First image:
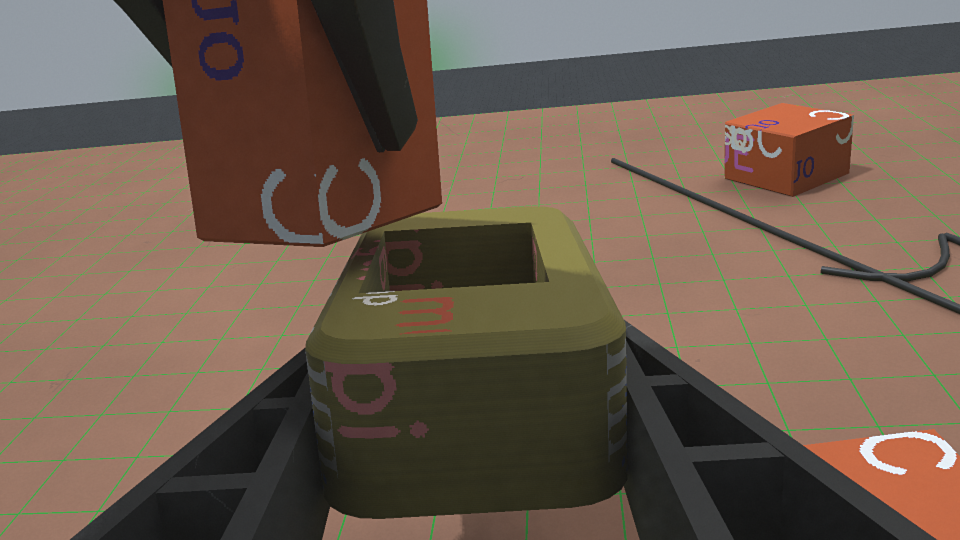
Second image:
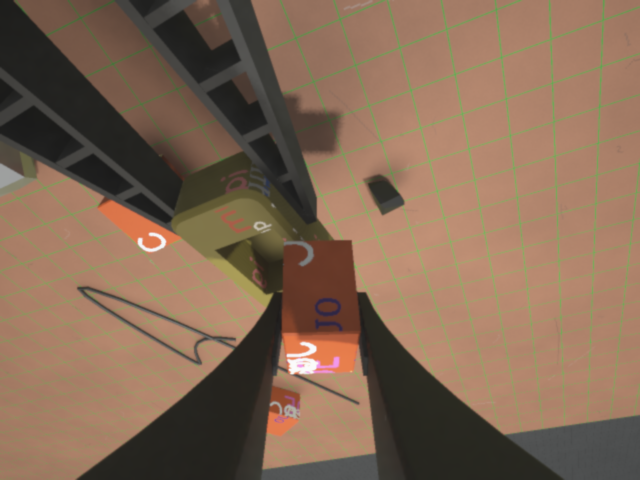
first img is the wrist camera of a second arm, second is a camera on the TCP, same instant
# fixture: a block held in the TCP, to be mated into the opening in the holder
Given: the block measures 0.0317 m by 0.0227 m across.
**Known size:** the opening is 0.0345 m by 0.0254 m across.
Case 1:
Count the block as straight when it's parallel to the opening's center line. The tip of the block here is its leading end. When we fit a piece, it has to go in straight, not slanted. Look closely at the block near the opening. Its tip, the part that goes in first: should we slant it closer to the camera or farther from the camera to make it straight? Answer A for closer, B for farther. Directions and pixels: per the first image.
B
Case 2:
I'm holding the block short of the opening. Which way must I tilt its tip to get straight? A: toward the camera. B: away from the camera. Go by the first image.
B
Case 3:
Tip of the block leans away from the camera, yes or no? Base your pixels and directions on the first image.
No
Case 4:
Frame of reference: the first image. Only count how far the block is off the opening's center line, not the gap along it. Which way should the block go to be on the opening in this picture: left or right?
right
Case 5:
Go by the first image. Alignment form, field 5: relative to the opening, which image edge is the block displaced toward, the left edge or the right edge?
Left edge
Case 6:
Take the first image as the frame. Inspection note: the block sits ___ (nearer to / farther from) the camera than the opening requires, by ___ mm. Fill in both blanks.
Farther from, 5.1 mm
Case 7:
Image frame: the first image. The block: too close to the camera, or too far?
Too far
